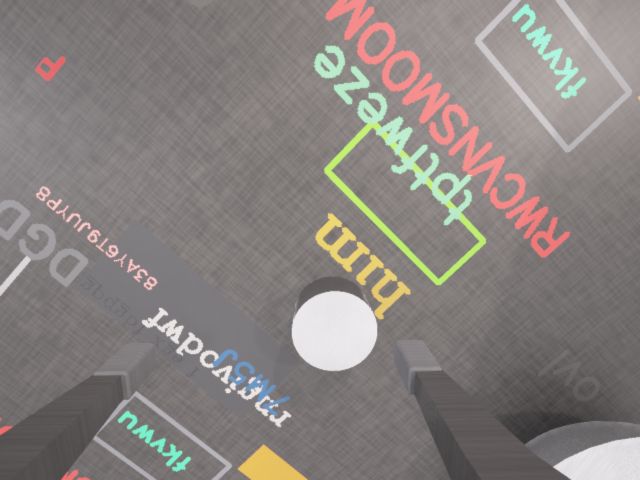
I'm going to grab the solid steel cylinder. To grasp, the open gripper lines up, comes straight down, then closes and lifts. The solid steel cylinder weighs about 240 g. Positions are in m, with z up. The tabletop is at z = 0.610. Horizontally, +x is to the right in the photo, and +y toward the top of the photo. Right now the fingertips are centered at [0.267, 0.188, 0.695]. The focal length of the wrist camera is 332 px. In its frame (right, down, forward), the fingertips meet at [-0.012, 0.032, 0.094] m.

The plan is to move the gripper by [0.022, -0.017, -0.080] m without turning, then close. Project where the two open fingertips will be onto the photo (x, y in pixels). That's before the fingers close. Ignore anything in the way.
[271, 302] and [397, 301]

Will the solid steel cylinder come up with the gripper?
Yes
